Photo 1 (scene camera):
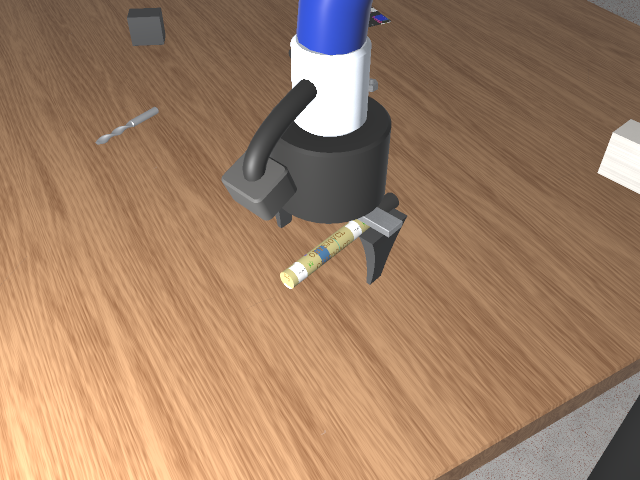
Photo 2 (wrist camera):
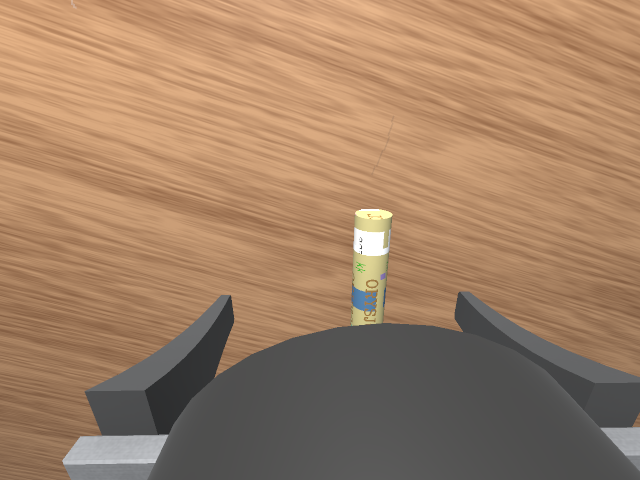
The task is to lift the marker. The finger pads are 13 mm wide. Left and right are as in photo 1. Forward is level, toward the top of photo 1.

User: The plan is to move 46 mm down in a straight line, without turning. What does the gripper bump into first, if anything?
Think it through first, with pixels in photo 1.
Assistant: Path of the gripper's tip: (327, 250) to (326, 288)
Height above the table: 26 mm to -20 mm
After 27 mm, a finger hits the table at (291, 244).
Answer: The table
